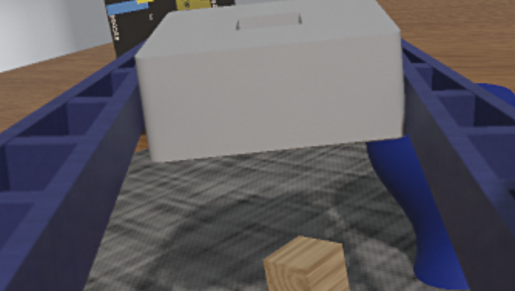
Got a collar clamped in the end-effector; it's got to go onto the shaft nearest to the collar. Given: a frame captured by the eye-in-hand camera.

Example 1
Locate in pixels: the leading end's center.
(278, 111)
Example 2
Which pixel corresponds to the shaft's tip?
(302, 251)
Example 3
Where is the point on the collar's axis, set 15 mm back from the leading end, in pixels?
(270, 33)
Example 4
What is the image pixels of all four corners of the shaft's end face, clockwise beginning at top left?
(263, 259), (299, 235), (341, 243), (306, 269)
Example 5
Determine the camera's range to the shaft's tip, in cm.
15.0 cm
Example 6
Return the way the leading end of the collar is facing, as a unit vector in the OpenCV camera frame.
[0.09, 0.97, 0.23]
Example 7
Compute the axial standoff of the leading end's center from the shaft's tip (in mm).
28.2 mm
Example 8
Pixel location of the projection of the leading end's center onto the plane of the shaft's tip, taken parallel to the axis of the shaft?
(303, 251)
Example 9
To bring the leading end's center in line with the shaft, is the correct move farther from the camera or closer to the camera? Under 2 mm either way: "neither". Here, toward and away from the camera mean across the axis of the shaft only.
neither
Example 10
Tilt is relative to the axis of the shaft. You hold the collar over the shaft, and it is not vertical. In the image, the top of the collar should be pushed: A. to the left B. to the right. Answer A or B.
A
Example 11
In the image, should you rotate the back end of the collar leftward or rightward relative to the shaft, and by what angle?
Leftward, 4°
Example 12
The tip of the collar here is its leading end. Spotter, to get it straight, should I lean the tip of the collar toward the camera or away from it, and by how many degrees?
Toward the camera, 4°
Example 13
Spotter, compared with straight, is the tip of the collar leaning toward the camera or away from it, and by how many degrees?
Away from the camera, 4°
